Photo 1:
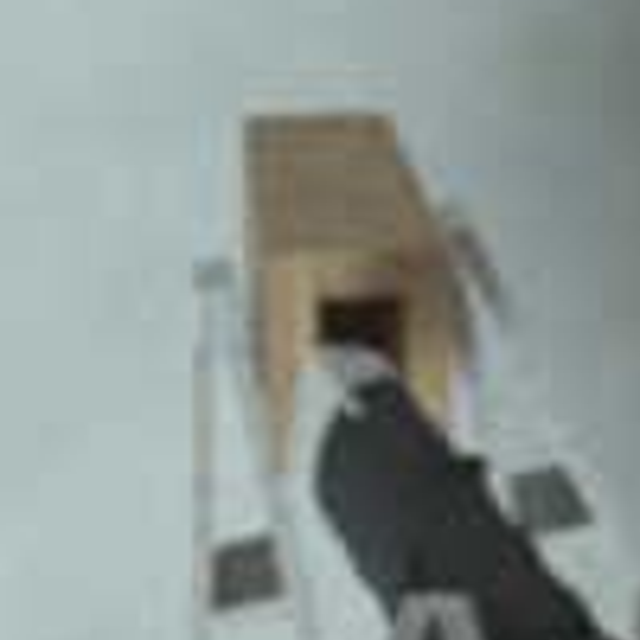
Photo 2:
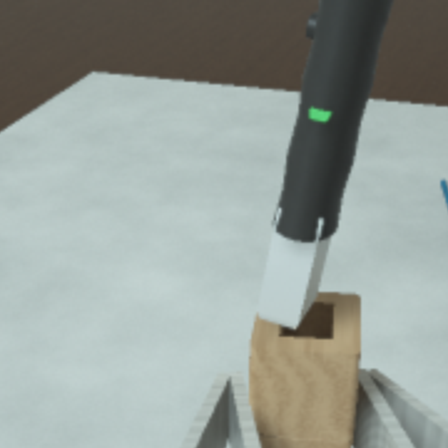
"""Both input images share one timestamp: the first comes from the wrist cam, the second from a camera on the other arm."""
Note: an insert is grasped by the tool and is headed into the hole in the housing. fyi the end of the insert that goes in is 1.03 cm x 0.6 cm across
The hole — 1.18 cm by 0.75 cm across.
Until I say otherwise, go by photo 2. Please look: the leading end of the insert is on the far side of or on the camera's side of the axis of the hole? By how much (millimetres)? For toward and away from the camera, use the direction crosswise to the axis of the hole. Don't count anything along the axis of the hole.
camera's side, 2.4 mm

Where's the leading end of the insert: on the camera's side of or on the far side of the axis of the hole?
camera's side

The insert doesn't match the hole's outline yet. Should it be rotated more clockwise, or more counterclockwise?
It should be rotated more counterclockwise.

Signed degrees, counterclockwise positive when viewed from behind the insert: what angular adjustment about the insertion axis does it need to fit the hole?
+12

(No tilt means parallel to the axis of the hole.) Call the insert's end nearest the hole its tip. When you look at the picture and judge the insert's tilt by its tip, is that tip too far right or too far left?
The tip is too far left.
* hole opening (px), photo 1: [360, 363]
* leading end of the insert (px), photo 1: [326, 402]
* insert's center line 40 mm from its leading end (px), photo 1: [470, 601]
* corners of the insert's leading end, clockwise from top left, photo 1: [306, 347], [368, 354], [346, 456], [286, 451]
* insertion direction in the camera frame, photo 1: [-0.03, -0.43, 0.90]
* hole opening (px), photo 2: [307, 319]
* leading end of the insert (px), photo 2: [285, 311]
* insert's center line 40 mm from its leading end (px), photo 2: [352, 19]
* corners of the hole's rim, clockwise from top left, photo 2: [284, 300], [334, 303], [332, 339], [278, 336]
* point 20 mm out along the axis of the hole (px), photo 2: [315, 187]
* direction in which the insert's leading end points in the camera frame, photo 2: [-0.13, 0.86, 0.50]
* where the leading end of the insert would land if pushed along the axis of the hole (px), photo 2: [285, 325]
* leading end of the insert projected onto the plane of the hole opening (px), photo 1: [324, 392]
